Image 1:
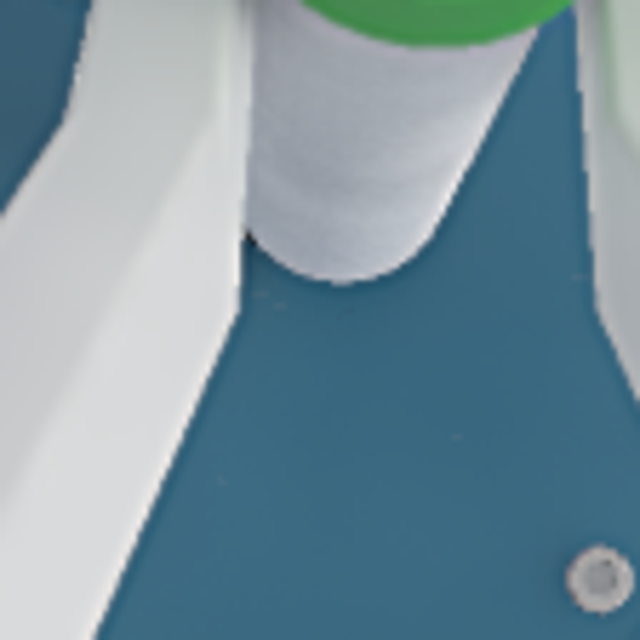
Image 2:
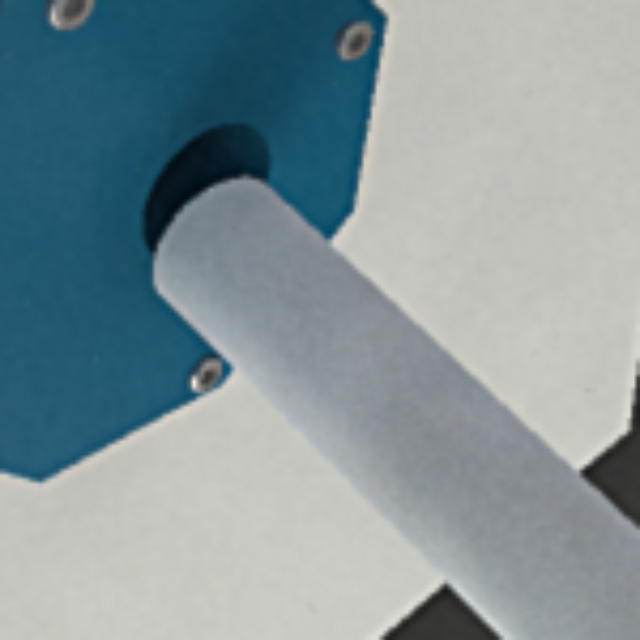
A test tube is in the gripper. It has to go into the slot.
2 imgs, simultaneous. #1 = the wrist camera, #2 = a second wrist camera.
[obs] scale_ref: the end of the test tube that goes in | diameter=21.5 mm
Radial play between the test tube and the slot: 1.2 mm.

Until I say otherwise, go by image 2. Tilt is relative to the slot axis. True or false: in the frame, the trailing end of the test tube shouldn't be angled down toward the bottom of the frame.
True

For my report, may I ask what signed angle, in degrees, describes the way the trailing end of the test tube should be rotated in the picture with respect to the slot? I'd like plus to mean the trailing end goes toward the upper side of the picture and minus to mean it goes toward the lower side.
+4°

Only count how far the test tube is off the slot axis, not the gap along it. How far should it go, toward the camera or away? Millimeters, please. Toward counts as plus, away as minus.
-2 mm

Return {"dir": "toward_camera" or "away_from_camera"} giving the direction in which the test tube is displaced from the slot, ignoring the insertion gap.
{"dir": "toward_camera"}

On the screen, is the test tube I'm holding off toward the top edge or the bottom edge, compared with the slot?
bottom

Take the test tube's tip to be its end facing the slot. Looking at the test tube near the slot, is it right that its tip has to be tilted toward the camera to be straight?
No
